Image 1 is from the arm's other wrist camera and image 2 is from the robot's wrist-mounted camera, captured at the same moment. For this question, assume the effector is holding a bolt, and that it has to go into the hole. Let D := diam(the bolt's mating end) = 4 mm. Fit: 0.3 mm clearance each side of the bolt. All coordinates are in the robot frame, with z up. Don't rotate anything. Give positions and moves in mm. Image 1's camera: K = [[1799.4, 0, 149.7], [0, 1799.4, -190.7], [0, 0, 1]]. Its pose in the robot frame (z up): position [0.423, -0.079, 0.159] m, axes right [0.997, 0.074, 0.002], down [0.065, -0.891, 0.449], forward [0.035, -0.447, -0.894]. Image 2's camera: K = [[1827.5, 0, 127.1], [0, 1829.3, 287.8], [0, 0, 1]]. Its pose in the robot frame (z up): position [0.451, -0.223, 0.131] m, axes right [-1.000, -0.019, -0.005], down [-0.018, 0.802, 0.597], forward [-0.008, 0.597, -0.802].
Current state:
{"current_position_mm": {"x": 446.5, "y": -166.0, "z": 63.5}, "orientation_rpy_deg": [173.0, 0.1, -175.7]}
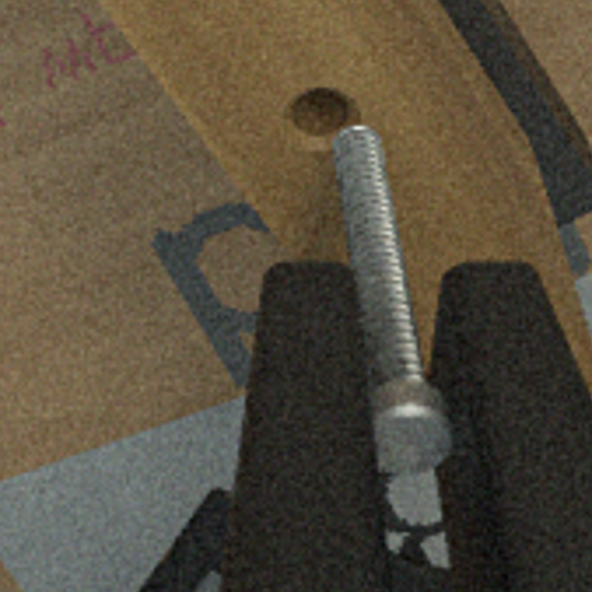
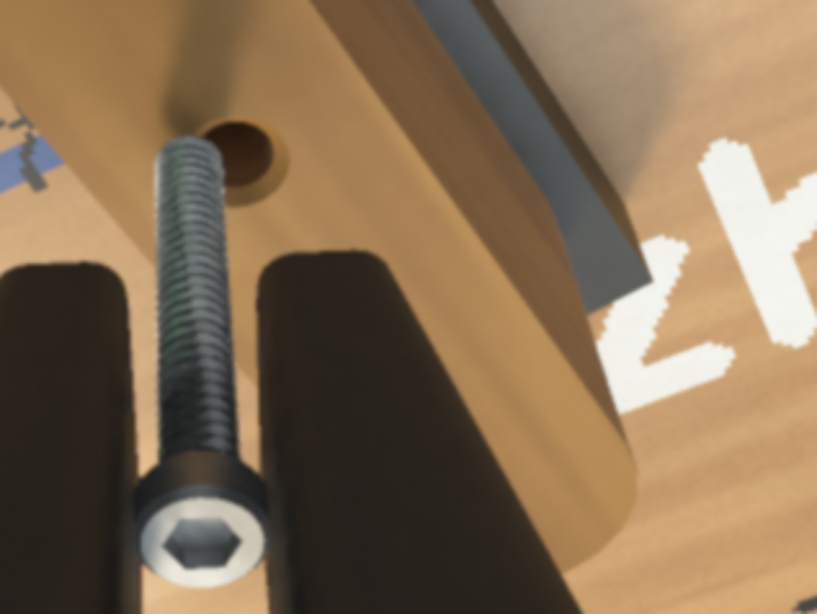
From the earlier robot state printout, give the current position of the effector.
{"x": 446.5, "y": -166.0, "z": 63.5}

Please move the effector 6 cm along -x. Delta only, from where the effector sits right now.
{"x": -60.0, "y": 0.0, "z": 0.0}

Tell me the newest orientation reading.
[173.0, 0.1, -175.7]
